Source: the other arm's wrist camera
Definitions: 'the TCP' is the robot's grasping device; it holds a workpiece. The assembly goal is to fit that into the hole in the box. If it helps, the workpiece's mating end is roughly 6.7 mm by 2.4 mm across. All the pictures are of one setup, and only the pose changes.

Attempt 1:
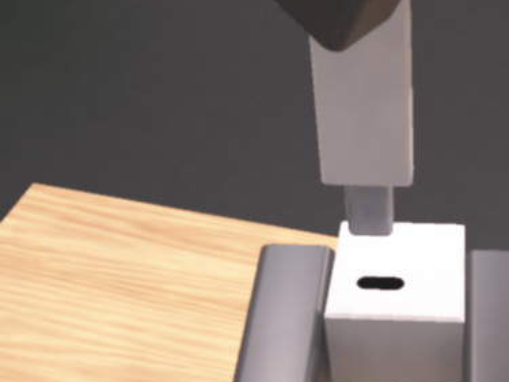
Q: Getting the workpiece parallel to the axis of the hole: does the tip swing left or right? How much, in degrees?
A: 0 degrees

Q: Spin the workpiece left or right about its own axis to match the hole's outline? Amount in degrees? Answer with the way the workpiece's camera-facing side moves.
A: 0 degrees

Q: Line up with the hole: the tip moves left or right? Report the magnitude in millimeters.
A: Right, 1.1 mm

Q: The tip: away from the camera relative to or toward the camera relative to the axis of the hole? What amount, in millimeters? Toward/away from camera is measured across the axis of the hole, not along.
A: Away, 1.0 mm

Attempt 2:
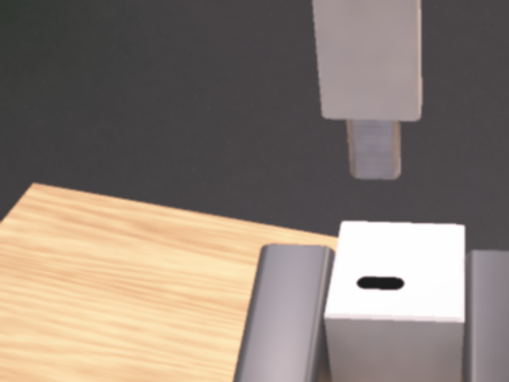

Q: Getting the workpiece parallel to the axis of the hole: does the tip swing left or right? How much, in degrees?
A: 0 degrees

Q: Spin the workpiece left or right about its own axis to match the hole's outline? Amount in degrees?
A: 0 degrees

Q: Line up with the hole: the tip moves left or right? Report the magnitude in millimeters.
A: 0.0 mm

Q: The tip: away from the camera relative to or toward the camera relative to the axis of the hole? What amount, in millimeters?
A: 0.0 mm

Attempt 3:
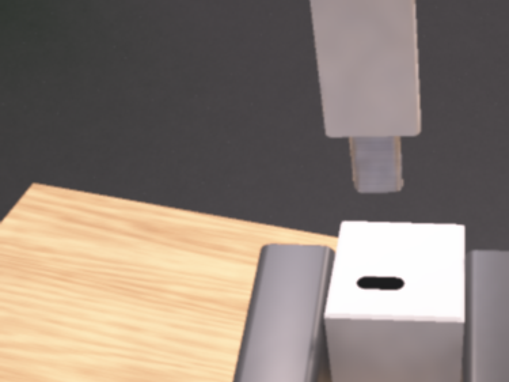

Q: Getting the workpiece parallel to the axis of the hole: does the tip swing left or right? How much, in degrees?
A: Left, 2 degrees

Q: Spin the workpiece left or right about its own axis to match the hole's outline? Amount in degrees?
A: Left, 2 degrees

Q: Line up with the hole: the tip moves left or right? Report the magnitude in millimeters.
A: Left, 0.3 mm

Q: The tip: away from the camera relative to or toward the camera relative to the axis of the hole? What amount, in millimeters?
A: Away, 2.0 mm

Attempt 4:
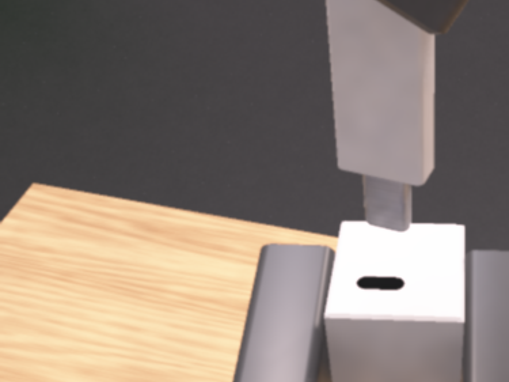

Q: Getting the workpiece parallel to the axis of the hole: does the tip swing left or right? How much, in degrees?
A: 0 degrees

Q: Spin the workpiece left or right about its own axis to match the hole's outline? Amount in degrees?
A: Right, 17 degrees

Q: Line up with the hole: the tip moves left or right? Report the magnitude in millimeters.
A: Left, 1.5 mm

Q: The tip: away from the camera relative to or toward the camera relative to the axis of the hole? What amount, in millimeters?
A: Toward, 0.3 mm

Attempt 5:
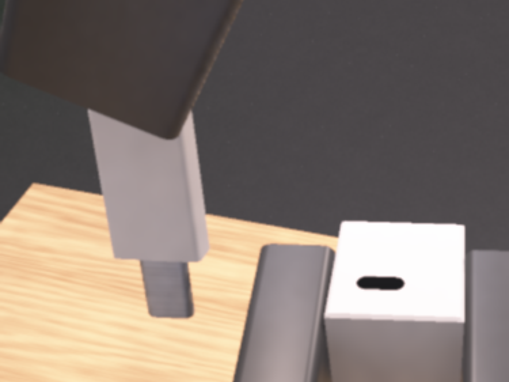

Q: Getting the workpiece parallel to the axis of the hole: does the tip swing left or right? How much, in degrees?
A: Right, 5 degrees

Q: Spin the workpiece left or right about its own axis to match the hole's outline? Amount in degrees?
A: Right, 1 degree

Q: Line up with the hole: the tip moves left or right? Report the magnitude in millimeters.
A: Right, 31.1 mm

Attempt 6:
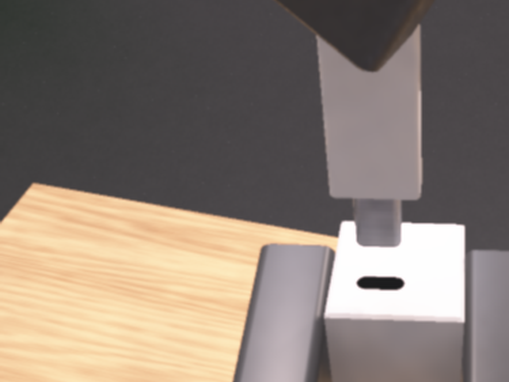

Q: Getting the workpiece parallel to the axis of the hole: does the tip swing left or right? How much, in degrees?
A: 0 degrees

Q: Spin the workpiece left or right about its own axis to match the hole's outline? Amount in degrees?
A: 0 degrees

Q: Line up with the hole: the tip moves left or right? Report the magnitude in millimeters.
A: 0.0 mm

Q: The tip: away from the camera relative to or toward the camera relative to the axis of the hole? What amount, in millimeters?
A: Toward, 0.3 mm

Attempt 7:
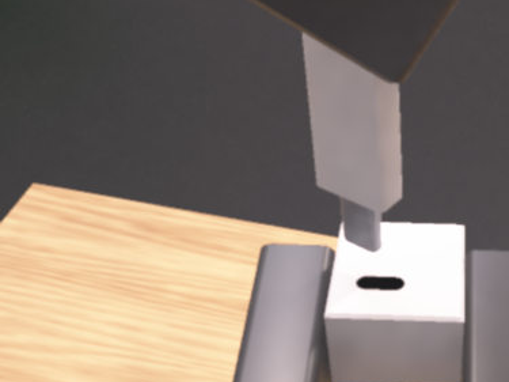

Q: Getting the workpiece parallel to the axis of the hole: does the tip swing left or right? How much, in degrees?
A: 0 degrees

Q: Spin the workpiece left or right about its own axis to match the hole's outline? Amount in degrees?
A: Right, 32 degrees

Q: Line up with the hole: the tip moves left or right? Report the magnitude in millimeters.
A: Right, 2.4 mm

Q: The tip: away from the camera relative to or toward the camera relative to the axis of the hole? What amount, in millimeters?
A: Away, 4.5 mm

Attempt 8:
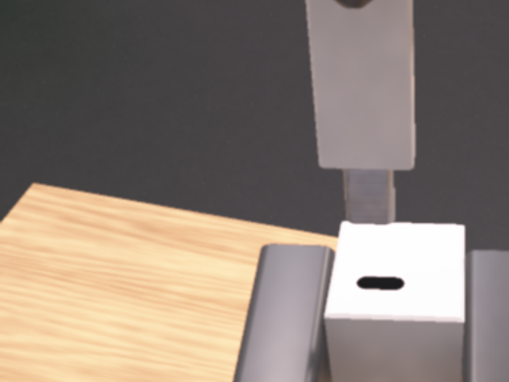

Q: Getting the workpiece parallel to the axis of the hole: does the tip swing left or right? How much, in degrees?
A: 0 degrees

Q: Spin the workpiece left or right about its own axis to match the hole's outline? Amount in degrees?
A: 0 degrees

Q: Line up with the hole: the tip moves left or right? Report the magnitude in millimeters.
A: Right, 1.0 mm

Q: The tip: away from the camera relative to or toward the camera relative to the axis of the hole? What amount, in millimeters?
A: Toward, 1.7 mm
